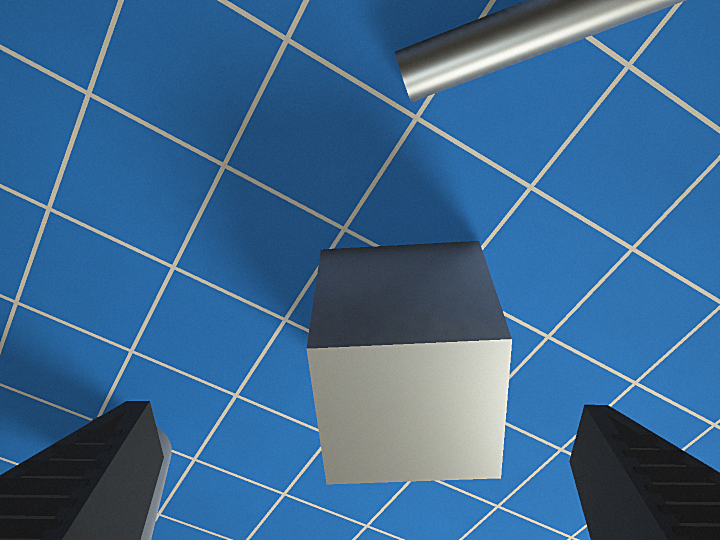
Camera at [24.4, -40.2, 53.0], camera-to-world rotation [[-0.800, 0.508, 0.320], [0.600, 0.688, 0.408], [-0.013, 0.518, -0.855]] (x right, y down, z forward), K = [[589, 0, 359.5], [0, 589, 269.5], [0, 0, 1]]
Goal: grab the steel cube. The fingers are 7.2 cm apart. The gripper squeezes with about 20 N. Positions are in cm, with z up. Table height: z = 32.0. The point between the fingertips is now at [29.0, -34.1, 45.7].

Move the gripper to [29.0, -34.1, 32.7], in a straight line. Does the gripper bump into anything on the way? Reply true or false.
false

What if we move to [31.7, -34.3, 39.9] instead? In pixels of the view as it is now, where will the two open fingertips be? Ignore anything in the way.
[147, 303] and [415, 305]

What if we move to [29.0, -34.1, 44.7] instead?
[174, 388] and [559, 391]
